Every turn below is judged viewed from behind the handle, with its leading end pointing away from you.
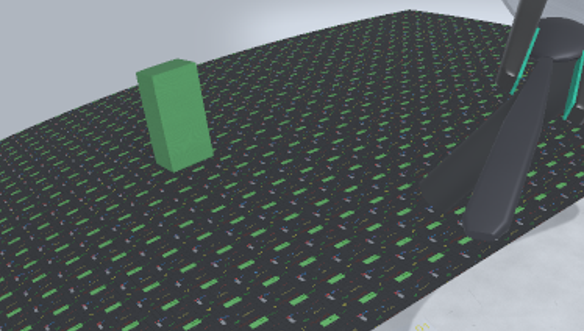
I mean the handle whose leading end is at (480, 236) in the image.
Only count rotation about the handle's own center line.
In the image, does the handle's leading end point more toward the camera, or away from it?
Toward
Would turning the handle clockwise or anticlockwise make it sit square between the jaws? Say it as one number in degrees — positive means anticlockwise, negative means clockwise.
21.9
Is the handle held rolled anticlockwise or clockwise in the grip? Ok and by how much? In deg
Clockwise, 21.9°
